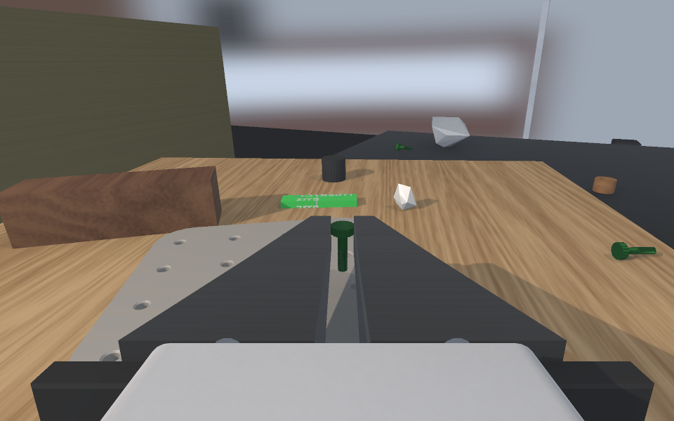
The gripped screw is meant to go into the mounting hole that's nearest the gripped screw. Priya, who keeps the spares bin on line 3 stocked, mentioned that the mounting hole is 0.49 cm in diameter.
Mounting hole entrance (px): (356, 285)
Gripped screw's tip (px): (342, 269)
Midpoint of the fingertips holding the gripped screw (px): (342, 232)
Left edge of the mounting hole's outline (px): (350, 285)
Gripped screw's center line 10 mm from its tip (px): (342, 247)
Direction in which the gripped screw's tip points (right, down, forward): [0.00, 0.94, 0.35]
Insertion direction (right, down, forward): [0.02, 0.93, 0.36]
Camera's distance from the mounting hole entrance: 15.6 cm
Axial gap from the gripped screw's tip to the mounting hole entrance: 5 mm
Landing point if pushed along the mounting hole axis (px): (342, 281)
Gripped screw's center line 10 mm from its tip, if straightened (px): (342, 247)

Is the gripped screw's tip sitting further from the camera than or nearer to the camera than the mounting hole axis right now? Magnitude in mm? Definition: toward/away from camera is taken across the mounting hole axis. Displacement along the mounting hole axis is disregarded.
Further, 3 mm

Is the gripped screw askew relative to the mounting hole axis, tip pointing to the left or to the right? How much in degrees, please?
Left, 1°
